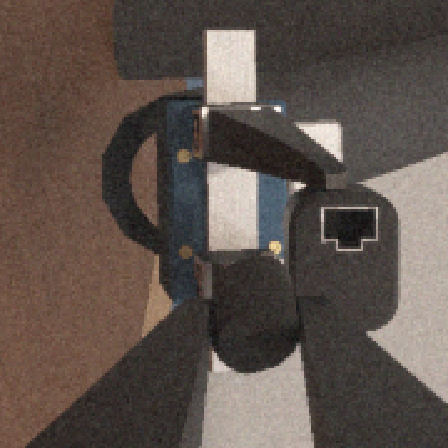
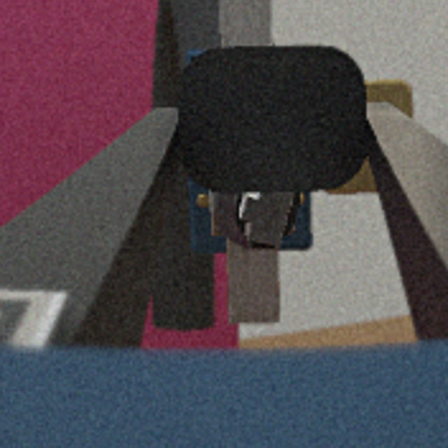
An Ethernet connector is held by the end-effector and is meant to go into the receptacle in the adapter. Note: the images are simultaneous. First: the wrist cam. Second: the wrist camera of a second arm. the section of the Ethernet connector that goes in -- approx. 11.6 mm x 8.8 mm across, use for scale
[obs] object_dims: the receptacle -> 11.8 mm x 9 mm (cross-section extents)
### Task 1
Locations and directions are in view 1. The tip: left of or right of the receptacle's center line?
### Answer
Left
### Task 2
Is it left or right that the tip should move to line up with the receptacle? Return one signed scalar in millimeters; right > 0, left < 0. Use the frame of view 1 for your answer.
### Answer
21.5
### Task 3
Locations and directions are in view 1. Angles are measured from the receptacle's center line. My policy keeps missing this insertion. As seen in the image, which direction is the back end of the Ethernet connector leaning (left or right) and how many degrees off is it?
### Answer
Left, 1.6 degrees
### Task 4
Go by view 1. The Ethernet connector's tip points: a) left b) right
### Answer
b
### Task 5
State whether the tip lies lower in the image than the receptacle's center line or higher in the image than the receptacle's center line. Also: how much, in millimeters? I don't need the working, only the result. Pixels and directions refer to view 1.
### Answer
Lower, 10.2 mm
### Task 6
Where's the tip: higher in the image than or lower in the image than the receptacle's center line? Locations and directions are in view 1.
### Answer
Lower
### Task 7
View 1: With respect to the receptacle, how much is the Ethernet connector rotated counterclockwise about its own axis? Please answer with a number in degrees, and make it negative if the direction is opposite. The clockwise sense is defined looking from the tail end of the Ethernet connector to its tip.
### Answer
16.9
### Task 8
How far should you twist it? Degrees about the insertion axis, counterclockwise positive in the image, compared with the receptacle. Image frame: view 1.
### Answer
-16.9
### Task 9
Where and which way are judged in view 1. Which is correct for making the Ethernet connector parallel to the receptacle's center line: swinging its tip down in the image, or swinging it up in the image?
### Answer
Down
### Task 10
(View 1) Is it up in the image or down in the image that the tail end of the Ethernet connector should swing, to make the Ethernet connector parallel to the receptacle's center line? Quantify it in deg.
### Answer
Up, 2.7°
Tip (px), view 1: (253, 271)
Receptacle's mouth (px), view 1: (350, 224)
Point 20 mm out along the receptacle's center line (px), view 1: (362, 237)
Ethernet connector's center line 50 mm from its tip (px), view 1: (254, 336)
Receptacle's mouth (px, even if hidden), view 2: (319, 104)
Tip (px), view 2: (270, 215)
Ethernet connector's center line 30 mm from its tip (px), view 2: (264, 196)
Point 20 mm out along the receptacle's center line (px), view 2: (314, 98)
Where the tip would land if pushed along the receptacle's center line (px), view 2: (270, 216)
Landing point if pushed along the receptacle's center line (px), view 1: (253, 270)
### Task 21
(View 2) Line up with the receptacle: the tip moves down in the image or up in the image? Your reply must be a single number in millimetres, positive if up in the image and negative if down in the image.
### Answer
21.9
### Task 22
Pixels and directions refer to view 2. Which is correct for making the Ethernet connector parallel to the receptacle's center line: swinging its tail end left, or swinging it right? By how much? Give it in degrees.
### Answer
Right, 2.6°
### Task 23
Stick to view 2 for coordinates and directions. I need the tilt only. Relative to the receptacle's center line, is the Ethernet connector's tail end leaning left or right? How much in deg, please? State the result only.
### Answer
Left, 2.6°
